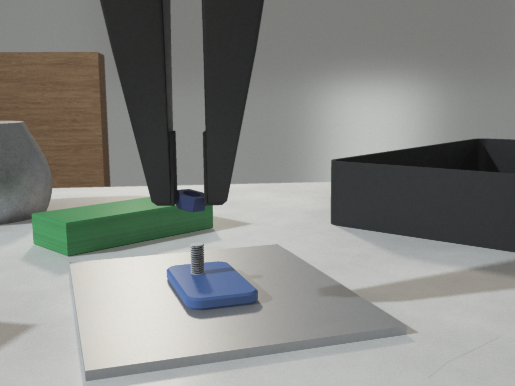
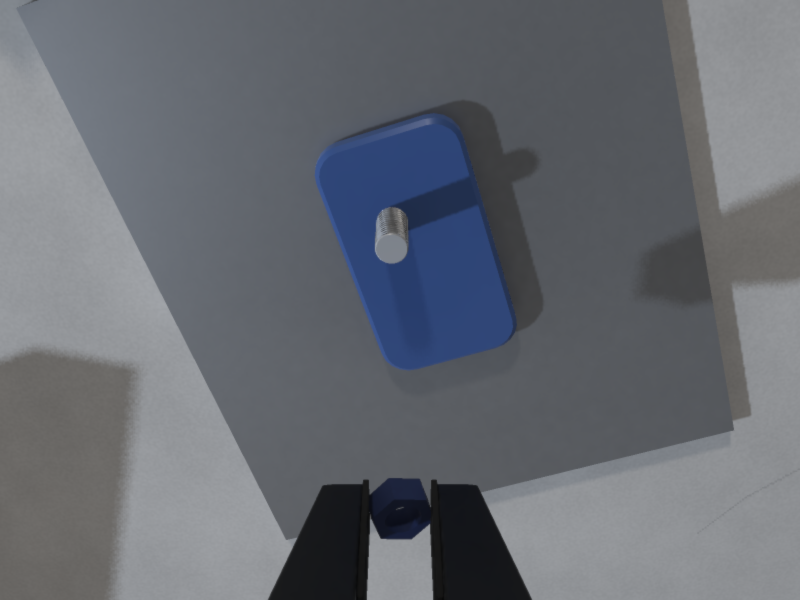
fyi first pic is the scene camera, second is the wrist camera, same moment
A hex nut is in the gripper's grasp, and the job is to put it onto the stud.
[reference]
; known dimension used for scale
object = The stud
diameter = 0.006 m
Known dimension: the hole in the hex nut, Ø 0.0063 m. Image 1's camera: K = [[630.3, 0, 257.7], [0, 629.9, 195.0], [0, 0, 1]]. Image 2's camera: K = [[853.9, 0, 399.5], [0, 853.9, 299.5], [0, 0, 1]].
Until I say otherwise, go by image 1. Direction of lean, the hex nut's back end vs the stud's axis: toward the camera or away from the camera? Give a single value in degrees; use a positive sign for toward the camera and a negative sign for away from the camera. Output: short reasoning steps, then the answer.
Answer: If it were straight, the hex nut would be seen about 80° from end-on
It's seen about 72° from end-on
Its back end leans 80 - 72 = 8° toward the camera, so its leading end points away from the camera
Answer: 8
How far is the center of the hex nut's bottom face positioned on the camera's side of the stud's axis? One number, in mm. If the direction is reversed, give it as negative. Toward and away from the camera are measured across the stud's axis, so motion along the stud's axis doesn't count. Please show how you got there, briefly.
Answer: Image 1: leading end at (189,207), stud at (197,244)
Image 2: leading end at (397,497), stud at (391,249)
Let g be the gap along the axis, d the offset away from image 1's camera, and s the offset to the right in image 1
s ≈ -2.5 mm
In image 1 it looks 13.0 mm out along the axis: 0.97 g + 0.23 d = 13.0
In image 2 it looks 42.5 mm out along the axis: 0.41 g - 0.9 d - 0.11 s = 42.5
Solving: g = 22.1 mm, d = -36.8 mm
Answer: 36.8
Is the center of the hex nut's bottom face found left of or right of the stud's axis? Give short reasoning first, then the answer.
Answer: Leading end at (189,207), stud at (197,244)
Gap along the axis ≈ 22.0 mm
Pushed straight on, it lands at (191,267)
Its miss has a component of 6.4 px left
Scale that way ≈ 2.6 px/mm
Offset = 6.4 / 2.6 = 2.5 mm
Answer: left
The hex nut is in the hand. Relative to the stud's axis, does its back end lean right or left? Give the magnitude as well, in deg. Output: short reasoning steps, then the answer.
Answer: Leading end at (189,207)
10 mm back along its center line: (194,180)
If it were straight, that would be at (188,179)
The difference has a component of 5.5 px right
At about 2.88 px/mm, that's 5.5 / 2.88 = 1.9 mm
Its back end leans asin(1.9 / 10) = 11° that way, so its leading end points left
Answer: right, 11 degrees
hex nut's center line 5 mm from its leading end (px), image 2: (403,519)
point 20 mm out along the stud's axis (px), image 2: (390,303)
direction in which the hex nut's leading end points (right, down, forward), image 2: [-0.20, -0.56, 0.80]
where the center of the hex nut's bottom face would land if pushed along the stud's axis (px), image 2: (397,421)
